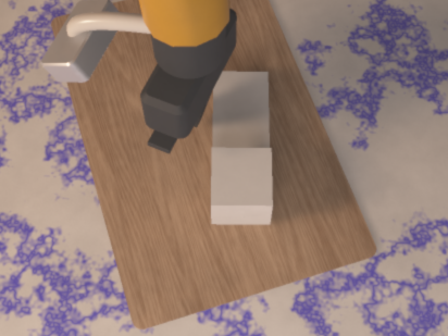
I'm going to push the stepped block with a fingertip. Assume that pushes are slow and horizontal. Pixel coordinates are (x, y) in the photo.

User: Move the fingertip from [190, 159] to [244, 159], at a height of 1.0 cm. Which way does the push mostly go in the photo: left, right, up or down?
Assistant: right

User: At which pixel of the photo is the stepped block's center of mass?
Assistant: [240, 156]

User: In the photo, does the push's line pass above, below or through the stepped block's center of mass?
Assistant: Through it

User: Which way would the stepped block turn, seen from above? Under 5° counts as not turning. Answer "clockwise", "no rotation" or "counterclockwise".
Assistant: no rotation
